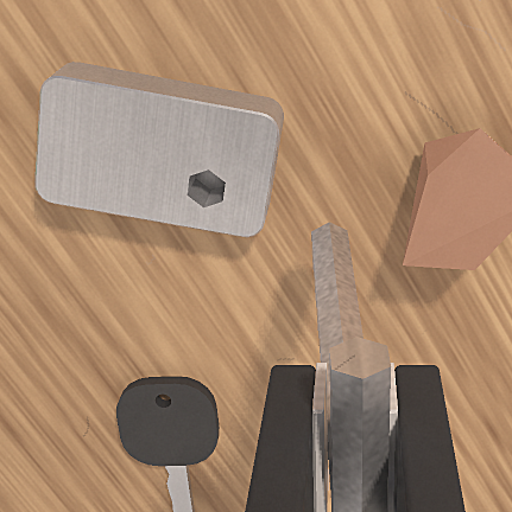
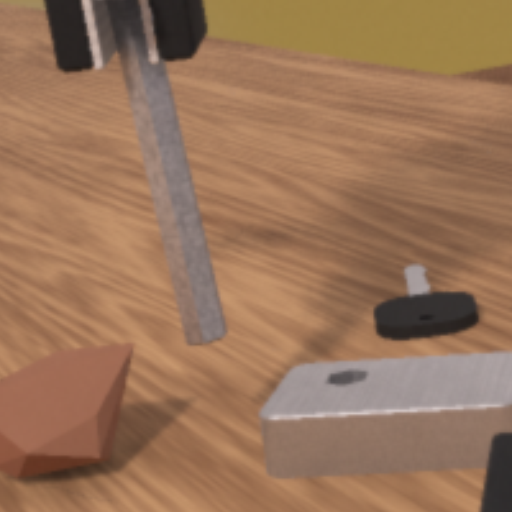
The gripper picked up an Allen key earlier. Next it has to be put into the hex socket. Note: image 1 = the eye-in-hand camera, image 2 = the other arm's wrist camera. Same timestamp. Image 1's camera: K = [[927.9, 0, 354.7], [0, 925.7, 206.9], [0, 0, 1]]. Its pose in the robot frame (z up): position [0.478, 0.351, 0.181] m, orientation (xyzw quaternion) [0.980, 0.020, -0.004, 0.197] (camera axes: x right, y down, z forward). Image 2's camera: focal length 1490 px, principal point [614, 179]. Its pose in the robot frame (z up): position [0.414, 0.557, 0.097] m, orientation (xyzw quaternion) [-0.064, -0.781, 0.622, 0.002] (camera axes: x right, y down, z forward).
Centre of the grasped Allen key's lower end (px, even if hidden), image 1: [329, 238]
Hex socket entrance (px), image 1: [206, 188]
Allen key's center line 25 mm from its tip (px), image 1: [337, 307]
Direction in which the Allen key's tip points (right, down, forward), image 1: [-0.08, -0.48, 0.87]
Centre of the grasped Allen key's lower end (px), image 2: [207, 340]
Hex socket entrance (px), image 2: [347, 377]
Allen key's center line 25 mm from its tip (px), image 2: [179, 217]
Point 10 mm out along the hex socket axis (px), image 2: [341, 329]
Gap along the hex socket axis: 0.84 cm
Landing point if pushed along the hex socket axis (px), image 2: [213, 380]
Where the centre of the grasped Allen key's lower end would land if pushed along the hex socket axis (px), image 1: [330, 222]
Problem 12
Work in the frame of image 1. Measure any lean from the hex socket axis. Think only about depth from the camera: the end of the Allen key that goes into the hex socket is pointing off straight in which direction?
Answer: Toward the camera
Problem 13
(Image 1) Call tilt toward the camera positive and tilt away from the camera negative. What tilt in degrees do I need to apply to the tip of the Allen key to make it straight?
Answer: -4.3°
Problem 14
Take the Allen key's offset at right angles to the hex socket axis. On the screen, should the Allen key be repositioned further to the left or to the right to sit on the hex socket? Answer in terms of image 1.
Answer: It should be repositioned further to the left.
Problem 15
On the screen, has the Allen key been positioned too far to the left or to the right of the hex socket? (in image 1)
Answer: It has been positioned too far to the right.
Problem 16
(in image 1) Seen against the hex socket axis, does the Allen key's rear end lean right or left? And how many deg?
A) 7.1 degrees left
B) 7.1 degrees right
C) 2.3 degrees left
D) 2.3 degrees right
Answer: B
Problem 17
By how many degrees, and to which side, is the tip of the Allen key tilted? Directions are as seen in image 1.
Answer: 7.1° to the left
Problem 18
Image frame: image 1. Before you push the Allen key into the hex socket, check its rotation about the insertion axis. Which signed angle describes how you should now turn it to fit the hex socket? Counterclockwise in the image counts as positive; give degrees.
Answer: -10.7°
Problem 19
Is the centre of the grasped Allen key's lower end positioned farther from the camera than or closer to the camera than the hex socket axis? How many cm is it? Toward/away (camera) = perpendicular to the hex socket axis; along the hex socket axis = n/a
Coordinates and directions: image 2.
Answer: 1.08 cm farther
